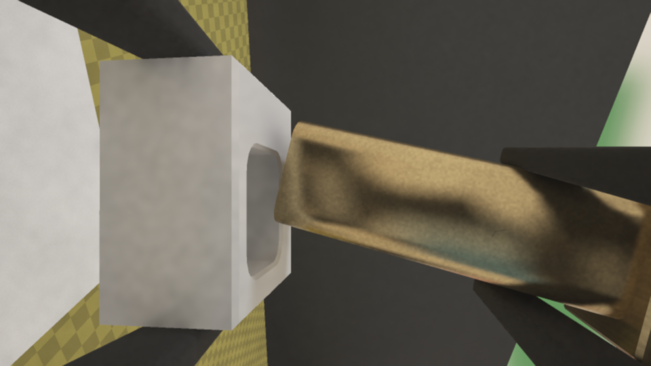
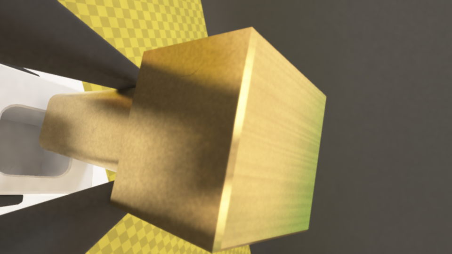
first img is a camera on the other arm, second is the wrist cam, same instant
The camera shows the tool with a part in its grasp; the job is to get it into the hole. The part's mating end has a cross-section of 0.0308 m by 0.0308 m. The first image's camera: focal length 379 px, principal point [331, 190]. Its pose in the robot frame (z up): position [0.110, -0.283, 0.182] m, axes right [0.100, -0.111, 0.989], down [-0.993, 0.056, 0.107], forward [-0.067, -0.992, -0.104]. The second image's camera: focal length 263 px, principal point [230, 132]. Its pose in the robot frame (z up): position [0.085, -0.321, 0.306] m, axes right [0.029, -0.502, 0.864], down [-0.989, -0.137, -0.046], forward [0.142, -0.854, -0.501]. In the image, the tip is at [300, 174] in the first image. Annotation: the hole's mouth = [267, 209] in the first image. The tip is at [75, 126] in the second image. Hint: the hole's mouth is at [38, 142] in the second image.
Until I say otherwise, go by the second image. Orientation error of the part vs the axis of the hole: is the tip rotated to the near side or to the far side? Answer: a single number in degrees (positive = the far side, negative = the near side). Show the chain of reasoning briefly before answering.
Tip at [75, 126]
50 mm back along its center line: [123, 131]
If it were straight, that would be at [138, 108]
The difference has a component of 19.1 px to the near side
At about 1.78 px/mm, that's 19.1 / 1.78 = 10.7 mm
Its tail end leans asin(10.7 / 50) = 12° that way, so its tip points to the far side
Answer: +12
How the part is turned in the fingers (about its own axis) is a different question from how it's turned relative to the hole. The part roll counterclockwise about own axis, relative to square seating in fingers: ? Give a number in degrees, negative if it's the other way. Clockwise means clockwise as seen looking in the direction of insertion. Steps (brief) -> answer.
Across its tip, its midline runs from [69, 153] to [82, 99]
Square in the fingers, that would run from [75, 153] to [75, 98]
So it's rolled about 13° clockwise
Answer: -13
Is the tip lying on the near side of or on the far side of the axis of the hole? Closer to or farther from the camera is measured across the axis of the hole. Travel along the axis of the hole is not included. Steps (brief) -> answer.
The second image: tip at [75, 126], hole at [38, 142]
The first image: tip at [300, 174], hole at [267, 209]
Let g be the gap along the axis, d the offset away from the second image's camera, and s the offset downward in the second image
s ≈ -3.2 mm
In the second image it looks 18.3 mm out along the axis: 0.43 g + 0.9 d + 0.02 s = 18.3
In the first image it looks 10.1 mm out along the axis: 0.96 g + 0.24 d + 0.14 s = 10.1
Solving: g = 6.7 mm, d = 17.2 mm
Answer: Far side
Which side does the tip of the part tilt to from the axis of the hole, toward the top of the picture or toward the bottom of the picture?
Up
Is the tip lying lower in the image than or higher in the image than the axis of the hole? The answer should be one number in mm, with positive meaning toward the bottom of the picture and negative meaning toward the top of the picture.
-3.2
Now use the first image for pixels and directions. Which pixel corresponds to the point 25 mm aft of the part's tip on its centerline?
[376, 193]
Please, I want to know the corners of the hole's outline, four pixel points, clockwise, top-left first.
[247, 143], [282, 156], [282, 258], [247, 282]
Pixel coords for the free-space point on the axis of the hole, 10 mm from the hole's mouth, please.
[302, 209]
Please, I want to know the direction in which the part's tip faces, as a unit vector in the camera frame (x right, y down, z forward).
[-0.94, -0.24, 0.23]
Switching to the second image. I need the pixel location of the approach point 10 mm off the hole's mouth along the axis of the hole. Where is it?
[49, 139]
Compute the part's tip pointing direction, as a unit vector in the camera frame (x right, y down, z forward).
[-0.78, -0.06, 0.63]
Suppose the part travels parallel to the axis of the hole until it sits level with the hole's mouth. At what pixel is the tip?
[69, 128]
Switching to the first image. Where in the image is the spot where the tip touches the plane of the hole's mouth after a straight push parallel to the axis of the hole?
[279, 174]
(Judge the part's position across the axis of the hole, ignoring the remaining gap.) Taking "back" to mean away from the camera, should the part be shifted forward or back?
forward
